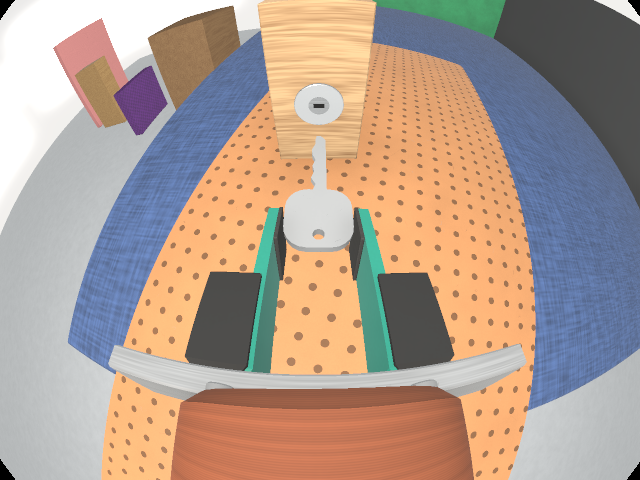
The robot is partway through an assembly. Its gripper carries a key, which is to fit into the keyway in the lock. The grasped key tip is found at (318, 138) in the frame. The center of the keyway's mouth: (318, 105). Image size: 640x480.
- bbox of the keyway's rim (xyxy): [313, 103, 324, 108]
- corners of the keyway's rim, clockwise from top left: (313, 103), (324, 103), (324, 107), (313, 108)
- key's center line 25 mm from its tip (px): (318, 176)
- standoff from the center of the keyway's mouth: 35.3 mm
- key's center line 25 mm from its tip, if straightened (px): (318, 176)
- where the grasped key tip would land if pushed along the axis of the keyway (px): (318, 101)

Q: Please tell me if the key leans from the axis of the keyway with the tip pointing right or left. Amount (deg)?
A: 0 degrees

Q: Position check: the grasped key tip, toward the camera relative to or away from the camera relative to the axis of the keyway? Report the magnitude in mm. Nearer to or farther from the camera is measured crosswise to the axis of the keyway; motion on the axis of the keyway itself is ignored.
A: 3.2 mm toward

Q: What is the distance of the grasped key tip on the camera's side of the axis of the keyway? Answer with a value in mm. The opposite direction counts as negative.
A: 3.2
